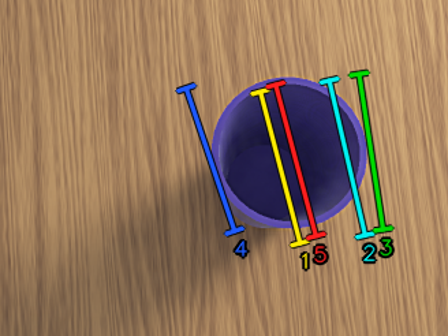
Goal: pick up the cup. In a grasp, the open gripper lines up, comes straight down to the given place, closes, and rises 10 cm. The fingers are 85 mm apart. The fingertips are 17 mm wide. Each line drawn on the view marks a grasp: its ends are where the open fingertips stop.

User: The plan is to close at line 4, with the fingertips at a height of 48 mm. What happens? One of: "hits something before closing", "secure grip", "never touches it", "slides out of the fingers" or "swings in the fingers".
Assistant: hits something before closing
